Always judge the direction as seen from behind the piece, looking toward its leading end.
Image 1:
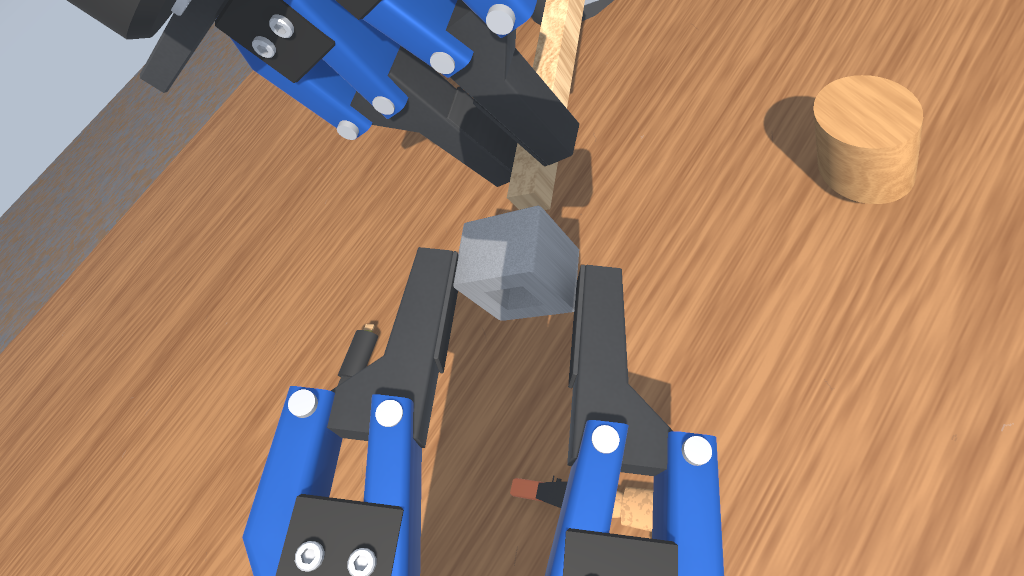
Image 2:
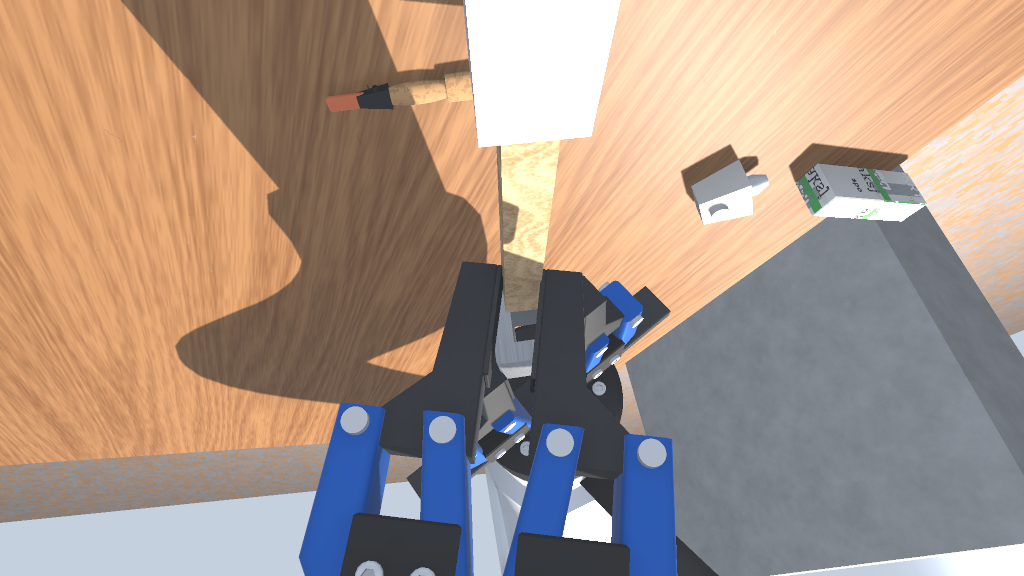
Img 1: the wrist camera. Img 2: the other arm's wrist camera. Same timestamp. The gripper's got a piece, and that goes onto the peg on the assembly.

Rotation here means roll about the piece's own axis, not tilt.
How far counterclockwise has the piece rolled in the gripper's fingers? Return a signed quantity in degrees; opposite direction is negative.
31
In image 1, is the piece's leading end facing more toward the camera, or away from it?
away
